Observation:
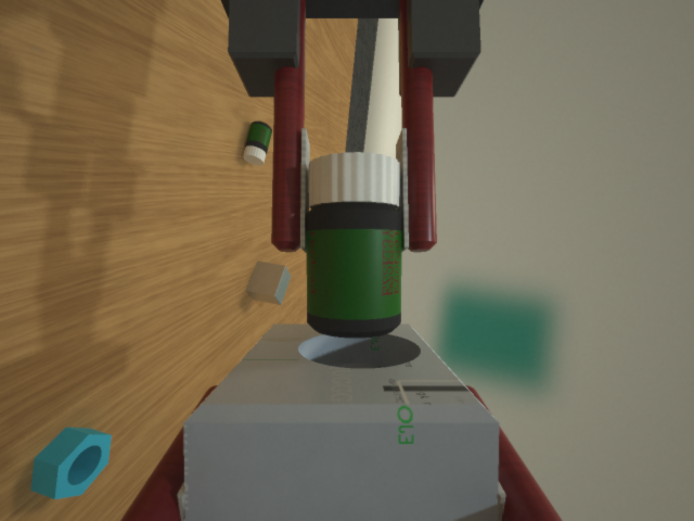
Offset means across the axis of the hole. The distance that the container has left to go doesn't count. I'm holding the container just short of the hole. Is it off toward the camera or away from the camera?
It's off away from the camera.

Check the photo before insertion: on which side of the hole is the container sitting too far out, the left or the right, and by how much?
The left, 1.5 mm

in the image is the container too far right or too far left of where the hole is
too far left

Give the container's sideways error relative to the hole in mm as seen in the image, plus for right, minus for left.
-1.5 mm
